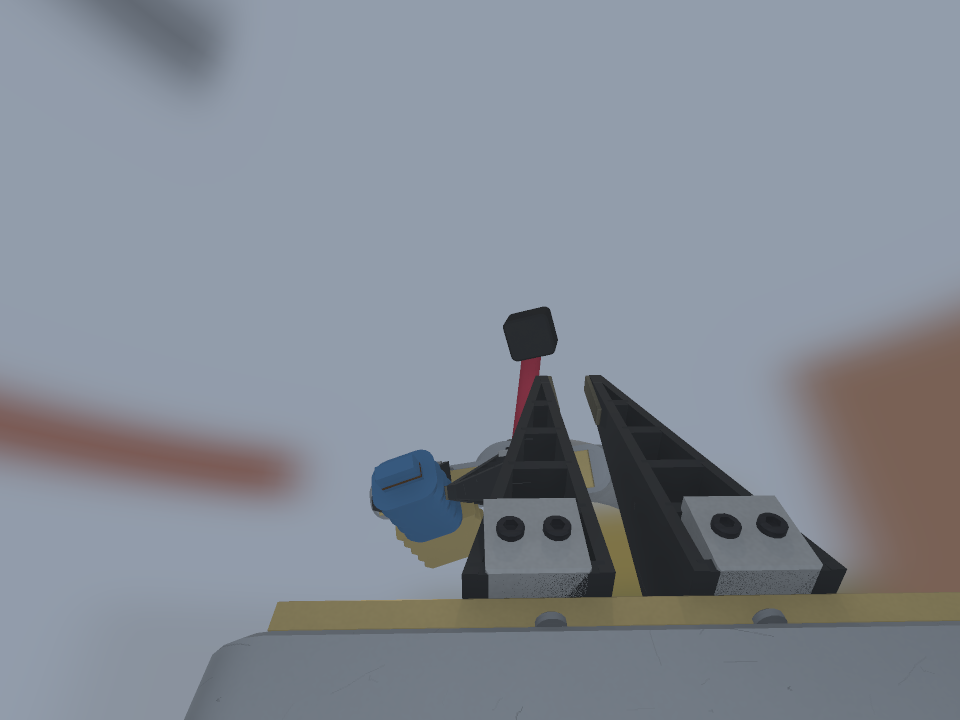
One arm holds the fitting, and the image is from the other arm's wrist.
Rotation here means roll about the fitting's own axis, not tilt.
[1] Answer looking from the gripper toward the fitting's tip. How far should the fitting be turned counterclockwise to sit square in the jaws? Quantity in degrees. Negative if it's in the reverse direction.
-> +13
